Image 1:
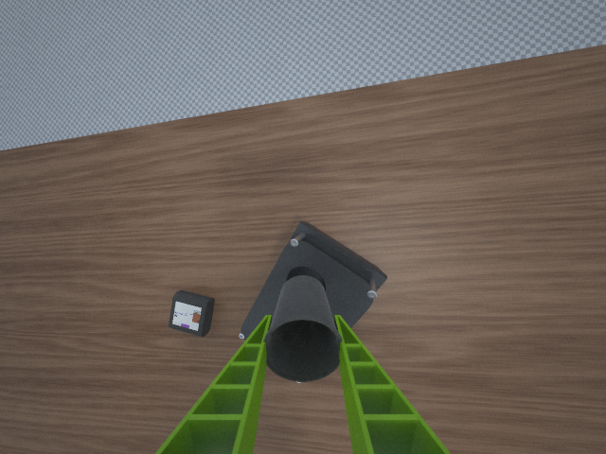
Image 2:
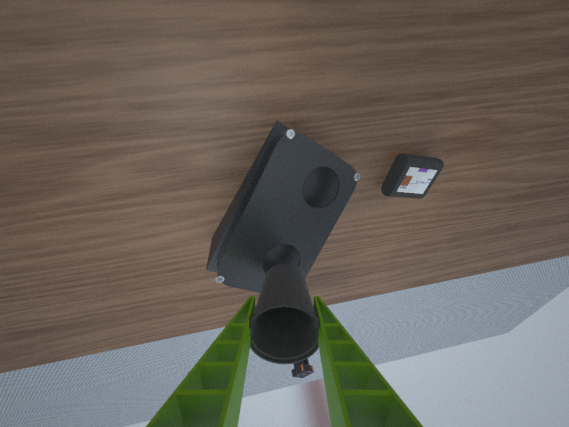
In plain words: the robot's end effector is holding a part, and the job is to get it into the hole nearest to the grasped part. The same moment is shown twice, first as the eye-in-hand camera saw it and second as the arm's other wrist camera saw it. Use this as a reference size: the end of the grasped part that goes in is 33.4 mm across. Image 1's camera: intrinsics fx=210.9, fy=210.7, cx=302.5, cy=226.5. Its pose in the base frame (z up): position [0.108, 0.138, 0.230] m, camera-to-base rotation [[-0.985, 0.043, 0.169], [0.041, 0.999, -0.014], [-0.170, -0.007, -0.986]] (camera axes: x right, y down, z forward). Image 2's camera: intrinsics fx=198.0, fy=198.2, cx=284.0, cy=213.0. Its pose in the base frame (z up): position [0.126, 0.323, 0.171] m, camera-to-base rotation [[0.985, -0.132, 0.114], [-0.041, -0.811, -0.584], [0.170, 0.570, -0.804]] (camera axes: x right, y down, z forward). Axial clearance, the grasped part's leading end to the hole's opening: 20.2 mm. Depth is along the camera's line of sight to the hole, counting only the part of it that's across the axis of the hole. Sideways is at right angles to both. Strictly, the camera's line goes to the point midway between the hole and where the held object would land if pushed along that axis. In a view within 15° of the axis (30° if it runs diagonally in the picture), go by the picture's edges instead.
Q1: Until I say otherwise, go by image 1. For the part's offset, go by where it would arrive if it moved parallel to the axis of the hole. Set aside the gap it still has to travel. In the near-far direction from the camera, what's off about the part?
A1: It's too near the camera.

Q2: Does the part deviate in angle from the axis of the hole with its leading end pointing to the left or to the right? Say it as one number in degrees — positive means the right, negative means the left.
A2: -17.8
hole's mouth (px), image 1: (305, 285)
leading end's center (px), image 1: (302, 295)
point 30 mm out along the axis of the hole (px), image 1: (292, 306)
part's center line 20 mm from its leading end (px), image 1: (302, 313)
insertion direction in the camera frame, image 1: [0.33, -0.26, 0.91]
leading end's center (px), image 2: (284, 281)
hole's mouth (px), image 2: (282, 262)
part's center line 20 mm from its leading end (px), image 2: (284, 299)
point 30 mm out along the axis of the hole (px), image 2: (294, 283)
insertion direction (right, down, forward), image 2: [-0.33, -0.31, 0.89]
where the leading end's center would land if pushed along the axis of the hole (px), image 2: (277, 267)
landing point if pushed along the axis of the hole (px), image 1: (310, 281)
